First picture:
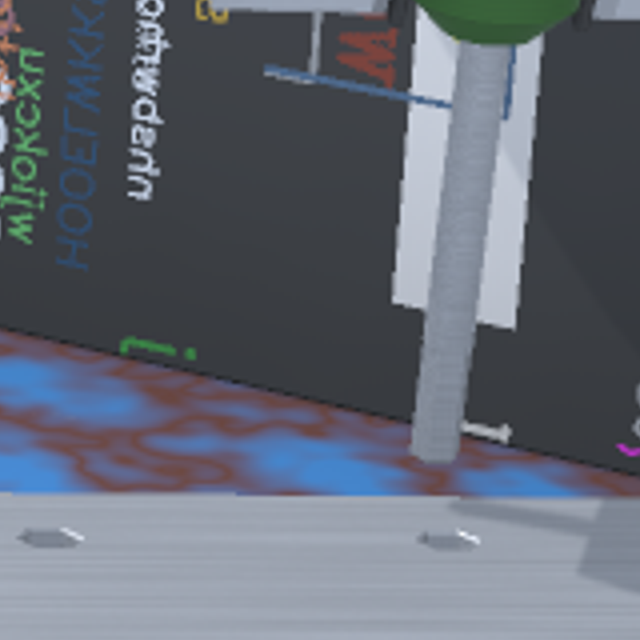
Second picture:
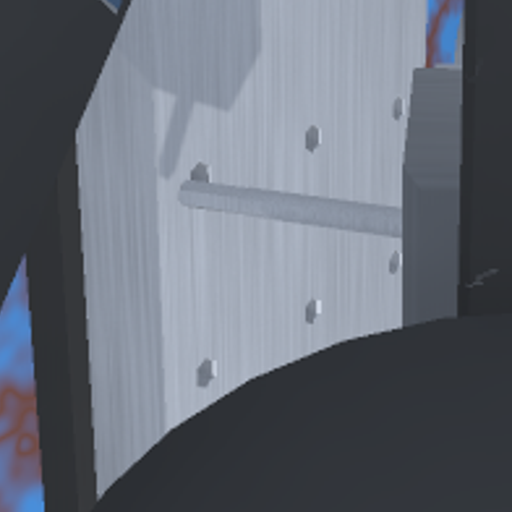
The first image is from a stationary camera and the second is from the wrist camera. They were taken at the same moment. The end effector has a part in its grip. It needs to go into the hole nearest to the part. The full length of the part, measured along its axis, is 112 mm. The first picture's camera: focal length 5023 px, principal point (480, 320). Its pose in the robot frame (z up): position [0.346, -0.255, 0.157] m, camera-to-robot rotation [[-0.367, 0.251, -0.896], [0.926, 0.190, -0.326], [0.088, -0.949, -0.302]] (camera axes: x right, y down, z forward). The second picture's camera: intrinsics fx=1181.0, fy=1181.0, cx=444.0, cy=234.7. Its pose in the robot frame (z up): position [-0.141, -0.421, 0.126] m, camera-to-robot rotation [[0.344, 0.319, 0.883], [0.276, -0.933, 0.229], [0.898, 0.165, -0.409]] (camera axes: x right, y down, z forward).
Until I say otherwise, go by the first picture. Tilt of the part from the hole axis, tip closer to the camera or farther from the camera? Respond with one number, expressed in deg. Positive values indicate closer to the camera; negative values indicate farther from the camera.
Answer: -6
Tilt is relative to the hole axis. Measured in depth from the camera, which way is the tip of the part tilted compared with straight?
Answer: Away from the camera
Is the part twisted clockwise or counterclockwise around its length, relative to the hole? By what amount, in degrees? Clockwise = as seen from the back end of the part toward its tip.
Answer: Unclear from this view: probably between 29° clockwise and 9° counterclockwise. I'd look again from closer, or from another side.
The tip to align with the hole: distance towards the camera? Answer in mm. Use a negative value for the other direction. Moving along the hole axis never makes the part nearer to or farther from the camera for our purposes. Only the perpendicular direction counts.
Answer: 9
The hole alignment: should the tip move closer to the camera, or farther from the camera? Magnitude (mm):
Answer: closer, 9 mm
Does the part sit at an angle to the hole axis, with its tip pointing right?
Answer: no
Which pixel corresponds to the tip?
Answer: (433, 455)
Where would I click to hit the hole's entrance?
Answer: (448, 540)
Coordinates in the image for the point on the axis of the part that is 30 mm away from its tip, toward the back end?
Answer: (477, 107)
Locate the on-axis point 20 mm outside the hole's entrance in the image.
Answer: (470, 298)
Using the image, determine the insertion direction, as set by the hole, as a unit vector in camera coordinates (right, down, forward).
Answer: [-0.09, 0.95, 0.30]
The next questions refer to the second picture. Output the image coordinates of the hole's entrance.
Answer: (200, 177)
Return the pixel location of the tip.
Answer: (185, 193)
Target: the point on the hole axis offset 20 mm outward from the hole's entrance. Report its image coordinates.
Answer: (316, 198)
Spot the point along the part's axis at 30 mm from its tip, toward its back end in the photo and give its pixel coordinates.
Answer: (383, 220)
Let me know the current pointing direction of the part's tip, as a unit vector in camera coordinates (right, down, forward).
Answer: [-0.94, -0.13, 0.31]
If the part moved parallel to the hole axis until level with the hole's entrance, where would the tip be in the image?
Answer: (162, 188)
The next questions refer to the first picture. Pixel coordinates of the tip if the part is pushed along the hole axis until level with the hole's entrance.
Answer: (429, 501)
